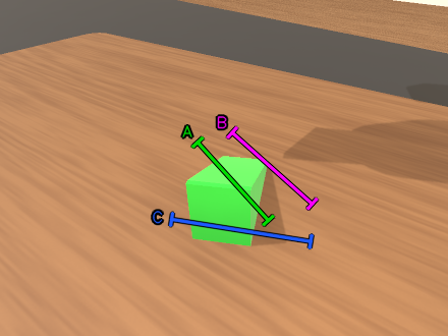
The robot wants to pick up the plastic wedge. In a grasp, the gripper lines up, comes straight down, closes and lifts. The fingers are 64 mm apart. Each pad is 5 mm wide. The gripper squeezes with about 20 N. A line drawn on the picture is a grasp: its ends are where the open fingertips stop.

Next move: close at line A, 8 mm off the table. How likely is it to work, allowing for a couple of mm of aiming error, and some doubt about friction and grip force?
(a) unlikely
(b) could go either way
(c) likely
a
